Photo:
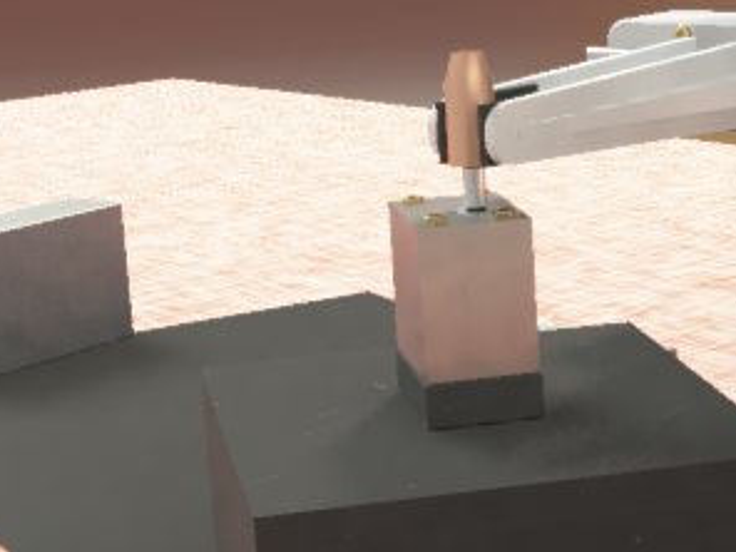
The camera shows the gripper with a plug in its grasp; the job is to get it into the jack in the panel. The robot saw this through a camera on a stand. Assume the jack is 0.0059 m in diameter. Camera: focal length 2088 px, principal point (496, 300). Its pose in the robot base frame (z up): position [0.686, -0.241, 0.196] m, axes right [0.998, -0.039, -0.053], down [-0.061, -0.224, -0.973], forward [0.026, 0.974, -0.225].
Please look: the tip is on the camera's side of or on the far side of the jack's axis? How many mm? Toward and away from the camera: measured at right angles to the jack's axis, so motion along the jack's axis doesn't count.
Can't tell exactly from this view: probably between 6 mm to the camera's side and 8 mm to the far side. A closer look or another angle would help.
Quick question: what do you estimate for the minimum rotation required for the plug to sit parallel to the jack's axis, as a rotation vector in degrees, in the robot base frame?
[0, 0, 0]
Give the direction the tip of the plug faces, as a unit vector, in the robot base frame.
[0.00, 0.00, -1.00]
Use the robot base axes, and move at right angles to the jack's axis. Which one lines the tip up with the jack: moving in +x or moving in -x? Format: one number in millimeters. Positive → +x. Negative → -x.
0
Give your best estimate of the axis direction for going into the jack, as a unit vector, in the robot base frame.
[0.00, 0.00, -1.00]
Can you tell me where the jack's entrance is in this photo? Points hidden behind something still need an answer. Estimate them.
(476, 210)
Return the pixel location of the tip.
(475, 208)
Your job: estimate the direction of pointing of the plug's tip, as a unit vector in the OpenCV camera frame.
[0.05, 0.97, 0.23]
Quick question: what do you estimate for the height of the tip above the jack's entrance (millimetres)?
0 mm
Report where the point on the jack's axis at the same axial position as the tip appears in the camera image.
(476, 208)
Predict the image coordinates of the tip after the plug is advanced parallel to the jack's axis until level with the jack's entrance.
(476, 210)
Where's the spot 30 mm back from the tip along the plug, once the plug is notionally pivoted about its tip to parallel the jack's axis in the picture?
(468, 85)
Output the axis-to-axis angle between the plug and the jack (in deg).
0.0°
